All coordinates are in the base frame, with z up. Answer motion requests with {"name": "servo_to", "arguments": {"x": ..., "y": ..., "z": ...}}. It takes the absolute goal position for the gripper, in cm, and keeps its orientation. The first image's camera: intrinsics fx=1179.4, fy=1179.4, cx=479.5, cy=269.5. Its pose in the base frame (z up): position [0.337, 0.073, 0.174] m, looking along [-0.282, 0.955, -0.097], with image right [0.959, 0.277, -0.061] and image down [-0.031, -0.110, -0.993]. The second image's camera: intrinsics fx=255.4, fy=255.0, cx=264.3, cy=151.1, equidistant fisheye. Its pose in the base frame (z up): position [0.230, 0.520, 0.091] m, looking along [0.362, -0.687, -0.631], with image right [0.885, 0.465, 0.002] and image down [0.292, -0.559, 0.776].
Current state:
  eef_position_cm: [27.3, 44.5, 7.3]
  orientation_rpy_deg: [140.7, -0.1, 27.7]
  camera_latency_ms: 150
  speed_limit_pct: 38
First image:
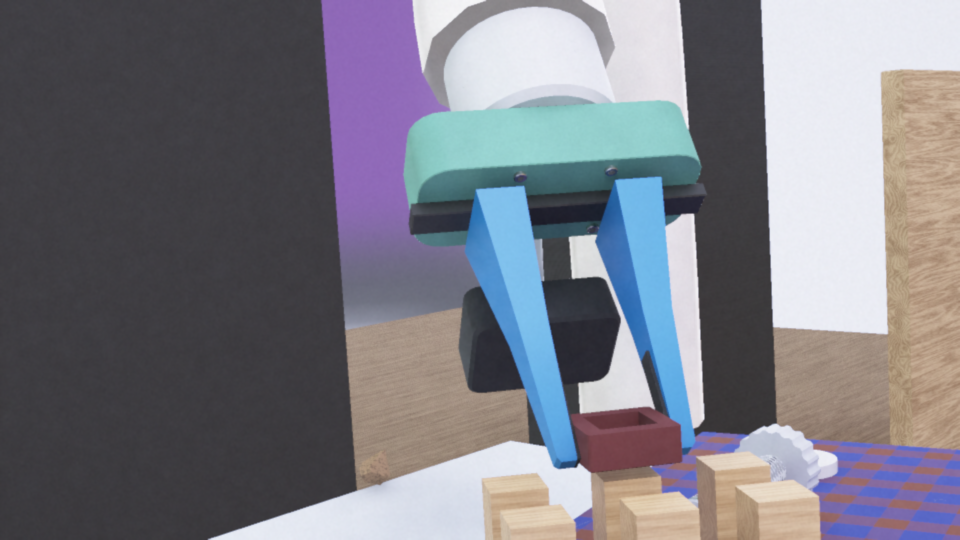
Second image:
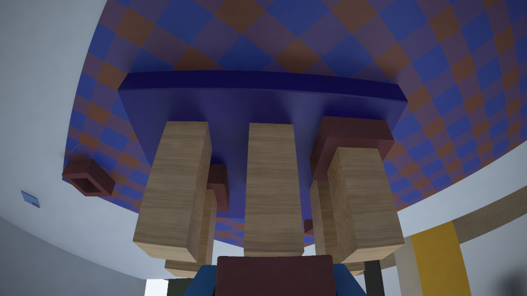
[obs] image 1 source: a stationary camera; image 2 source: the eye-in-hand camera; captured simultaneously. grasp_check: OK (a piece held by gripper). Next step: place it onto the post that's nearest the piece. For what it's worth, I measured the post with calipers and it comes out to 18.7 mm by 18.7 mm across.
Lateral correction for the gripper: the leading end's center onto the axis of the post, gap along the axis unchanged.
{"name": "servo_to", "arguments": {"x": 27.4, "y": 44.1, "z": 7.3}}
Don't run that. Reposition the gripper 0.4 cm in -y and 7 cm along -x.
{"name": "servo_to", "arguments": {"x": 20.3, "y": 44.1, "z": 7.3}}
